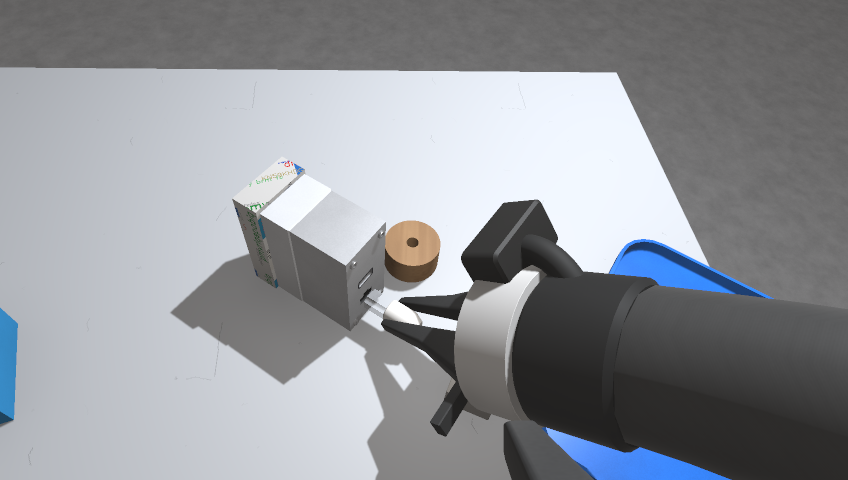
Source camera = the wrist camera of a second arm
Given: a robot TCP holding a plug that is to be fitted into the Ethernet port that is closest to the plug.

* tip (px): [369, 297]
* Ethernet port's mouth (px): [365, 295]
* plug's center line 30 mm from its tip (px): [408, 322]
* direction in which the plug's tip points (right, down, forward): [-0.84, -0.47, 0.26]
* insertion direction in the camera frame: [-0.84, -0.47, 0.27]
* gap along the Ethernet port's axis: 2.4 mm
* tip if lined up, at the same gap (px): [369, 297]
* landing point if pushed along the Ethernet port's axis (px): [365, 295]
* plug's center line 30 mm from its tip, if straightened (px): [408, 322]
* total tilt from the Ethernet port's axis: 0°
